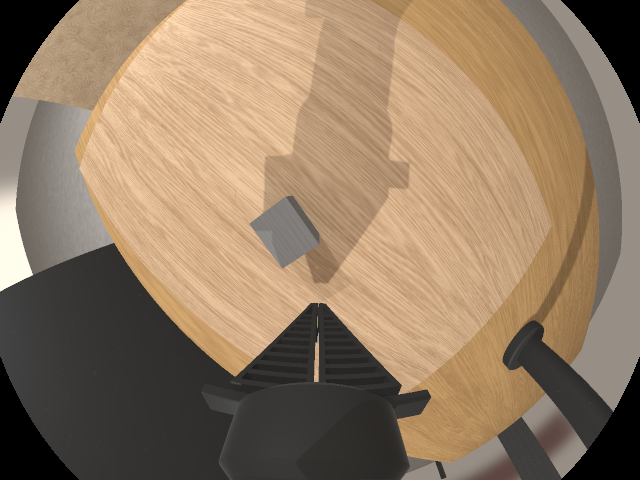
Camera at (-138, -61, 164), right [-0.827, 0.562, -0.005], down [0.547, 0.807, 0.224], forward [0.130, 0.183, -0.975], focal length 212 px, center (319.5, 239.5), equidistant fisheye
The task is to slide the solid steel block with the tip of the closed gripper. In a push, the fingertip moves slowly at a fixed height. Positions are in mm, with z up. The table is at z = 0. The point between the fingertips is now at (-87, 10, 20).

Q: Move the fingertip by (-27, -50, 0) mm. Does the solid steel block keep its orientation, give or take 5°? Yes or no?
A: No

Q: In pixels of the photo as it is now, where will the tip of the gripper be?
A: (310, 236)

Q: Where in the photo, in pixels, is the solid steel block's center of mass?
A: (287, 229)

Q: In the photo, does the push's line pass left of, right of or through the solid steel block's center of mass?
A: Right of it
